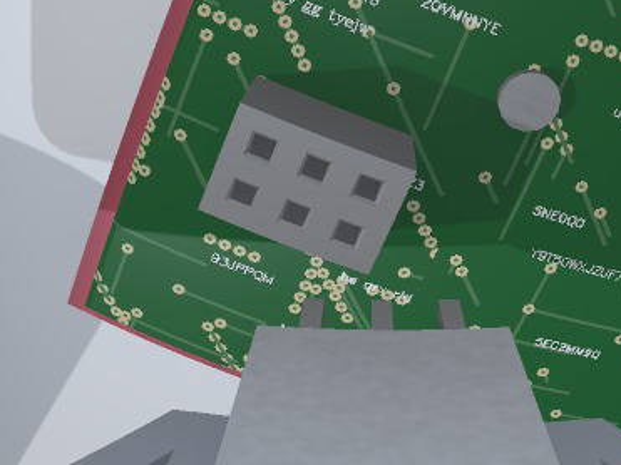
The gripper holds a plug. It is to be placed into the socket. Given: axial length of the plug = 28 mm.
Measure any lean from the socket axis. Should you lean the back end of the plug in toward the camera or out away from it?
away
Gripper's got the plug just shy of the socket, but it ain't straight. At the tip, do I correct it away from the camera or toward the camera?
Toward
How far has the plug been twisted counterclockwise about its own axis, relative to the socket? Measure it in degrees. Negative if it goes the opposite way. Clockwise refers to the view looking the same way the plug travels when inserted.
21
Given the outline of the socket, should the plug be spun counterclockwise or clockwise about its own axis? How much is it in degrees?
21 degrees clockwise
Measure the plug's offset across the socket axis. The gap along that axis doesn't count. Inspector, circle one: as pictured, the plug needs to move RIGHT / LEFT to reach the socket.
Left
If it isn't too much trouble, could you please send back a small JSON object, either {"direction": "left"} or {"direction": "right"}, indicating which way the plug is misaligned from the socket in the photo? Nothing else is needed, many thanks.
{"direction": "right"}
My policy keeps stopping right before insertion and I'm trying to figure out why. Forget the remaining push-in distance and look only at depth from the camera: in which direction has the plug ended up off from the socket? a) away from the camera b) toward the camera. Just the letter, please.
a
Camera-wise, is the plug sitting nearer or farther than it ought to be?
farther
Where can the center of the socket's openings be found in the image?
[305, 193]
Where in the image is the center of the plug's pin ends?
[381, 335]
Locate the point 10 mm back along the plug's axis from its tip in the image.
[382, 405]
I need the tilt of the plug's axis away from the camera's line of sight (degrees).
30
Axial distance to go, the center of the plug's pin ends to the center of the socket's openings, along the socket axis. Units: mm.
13 mm
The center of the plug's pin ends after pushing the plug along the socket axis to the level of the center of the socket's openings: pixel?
[380, 259]
